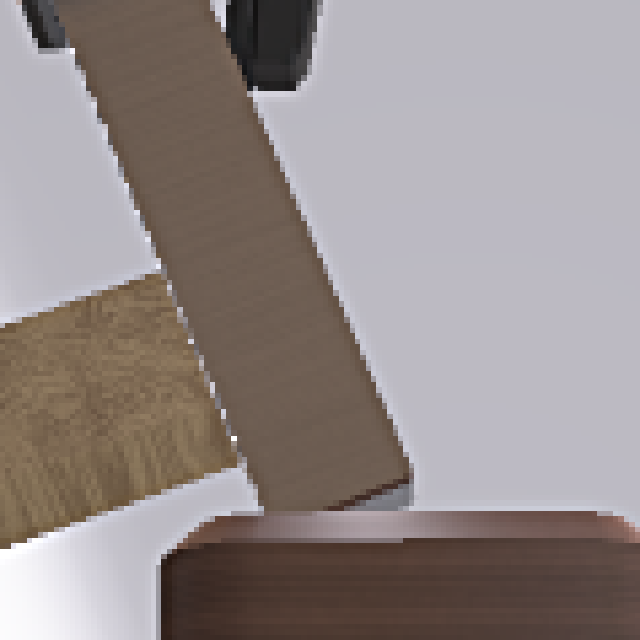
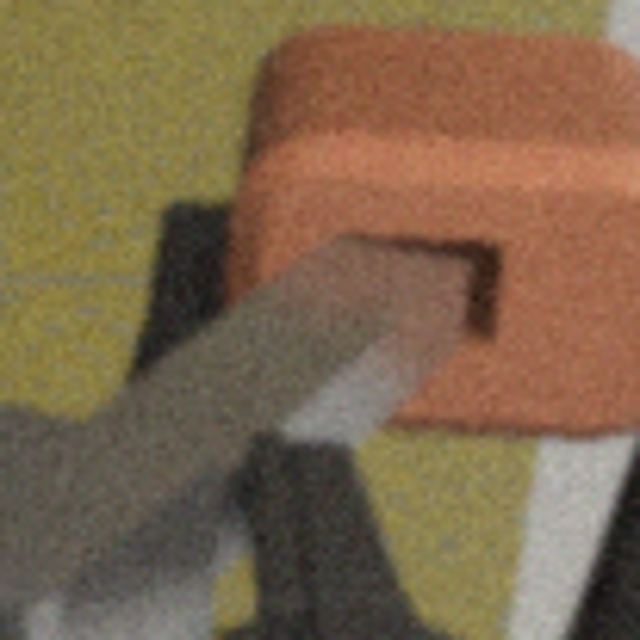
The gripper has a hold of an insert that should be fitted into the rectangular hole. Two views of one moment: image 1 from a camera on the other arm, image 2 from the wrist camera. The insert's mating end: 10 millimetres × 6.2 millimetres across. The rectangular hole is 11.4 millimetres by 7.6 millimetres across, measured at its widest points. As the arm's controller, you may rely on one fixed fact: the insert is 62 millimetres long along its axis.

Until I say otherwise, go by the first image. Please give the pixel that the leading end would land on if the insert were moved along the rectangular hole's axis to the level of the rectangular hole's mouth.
[348, 552]
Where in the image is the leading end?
[348, 519]
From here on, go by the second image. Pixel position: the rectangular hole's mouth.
[416, 289]
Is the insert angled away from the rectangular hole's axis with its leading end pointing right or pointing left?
right
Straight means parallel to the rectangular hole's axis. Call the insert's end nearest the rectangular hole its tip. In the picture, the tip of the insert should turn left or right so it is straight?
left
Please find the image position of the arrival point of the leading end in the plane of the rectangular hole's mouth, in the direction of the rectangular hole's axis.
[397, 277]
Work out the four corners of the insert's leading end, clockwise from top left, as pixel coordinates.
[338, 240], [464, 265], [458, 339], [333, 313]
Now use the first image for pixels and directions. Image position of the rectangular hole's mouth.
[368, 549]
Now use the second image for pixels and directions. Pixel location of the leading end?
[397, 289]
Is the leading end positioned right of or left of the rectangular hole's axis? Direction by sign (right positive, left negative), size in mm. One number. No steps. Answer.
-1
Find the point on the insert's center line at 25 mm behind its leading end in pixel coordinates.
[241, 420]
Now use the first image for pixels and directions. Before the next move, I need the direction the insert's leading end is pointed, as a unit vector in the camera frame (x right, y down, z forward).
[0.39, 0.90, -0.19]
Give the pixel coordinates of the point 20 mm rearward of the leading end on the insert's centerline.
[237, 258]
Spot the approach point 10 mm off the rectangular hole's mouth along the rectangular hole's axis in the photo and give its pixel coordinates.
[368, 403]
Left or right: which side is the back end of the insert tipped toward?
Left
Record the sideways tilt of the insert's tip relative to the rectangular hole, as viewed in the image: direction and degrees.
Right, 22.2°
